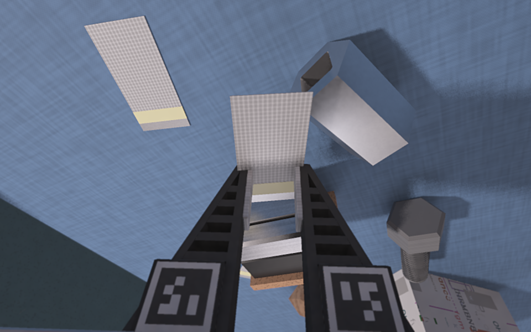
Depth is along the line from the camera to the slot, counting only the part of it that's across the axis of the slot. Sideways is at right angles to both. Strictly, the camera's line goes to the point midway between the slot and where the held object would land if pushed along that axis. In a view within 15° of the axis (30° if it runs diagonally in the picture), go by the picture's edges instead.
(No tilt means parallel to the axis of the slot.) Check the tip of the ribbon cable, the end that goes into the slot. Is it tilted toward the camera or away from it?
Away from it
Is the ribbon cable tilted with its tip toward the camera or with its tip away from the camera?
It's tilted 11° with its tip away from the camera.
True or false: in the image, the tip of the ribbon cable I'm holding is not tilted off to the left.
False
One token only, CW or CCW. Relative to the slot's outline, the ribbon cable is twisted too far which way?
CCW
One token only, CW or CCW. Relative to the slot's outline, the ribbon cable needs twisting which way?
CW
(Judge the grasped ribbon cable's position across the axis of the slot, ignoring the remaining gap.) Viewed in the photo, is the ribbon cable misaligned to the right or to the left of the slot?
Right
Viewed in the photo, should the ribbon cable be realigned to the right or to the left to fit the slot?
Left
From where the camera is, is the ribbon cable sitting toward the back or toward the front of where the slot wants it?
front
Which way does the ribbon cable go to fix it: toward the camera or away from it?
Away from the camera, 2.7 mm.
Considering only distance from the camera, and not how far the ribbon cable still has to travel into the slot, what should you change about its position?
Move it farther from the camera
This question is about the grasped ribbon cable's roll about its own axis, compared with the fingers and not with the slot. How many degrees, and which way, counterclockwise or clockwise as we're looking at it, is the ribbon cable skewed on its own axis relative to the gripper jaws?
8 degrees counterclockwise
